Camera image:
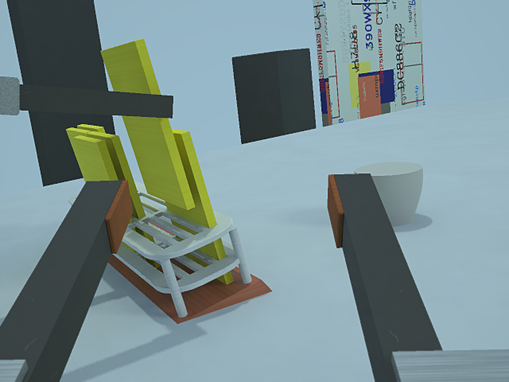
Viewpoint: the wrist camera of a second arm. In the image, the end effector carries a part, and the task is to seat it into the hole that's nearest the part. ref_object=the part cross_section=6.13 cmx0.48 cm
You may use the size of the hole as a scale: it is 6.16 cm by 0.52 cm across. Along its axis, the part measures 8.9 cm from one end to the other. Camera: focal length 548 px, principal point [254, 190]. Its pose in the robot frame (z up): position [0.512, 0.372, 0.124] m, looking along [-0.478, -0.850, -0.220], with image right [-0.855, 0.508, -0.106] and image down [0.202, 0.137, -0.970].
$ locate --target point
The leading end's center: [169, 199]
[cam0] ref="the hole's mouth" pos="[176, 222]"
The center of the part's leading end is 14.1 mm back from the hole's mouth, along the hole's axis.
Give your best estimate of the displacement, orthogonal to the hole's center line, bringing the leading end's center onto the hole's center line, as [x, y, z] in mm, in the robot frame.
[0.1, 0.0, 0.0]
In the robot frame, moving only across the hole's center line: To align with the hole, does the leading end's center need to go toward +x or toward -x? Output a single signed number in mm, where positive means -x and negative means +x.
-0.1
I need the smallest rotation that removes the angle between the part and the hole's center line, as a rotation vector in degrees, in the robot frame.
[0, 0, 0]
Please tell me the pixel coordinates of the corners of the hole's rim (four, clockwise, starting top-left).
[154, 214], [161, 211], [203, 230], [194, 234]
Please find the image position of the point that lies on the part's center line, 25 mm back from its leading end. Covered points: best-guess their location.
[156, 159]
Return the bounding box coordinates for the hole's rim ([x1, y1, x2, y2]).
[154, 211, 203, 234]
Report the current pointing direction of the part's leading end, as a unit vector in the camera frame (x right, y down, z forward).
[0.25, 0.92, 0.30]
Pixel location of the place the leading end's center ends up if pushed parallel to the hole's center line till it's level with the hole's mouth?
[176, 222]
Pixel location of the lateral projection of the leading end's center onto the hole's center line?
[169, 199]
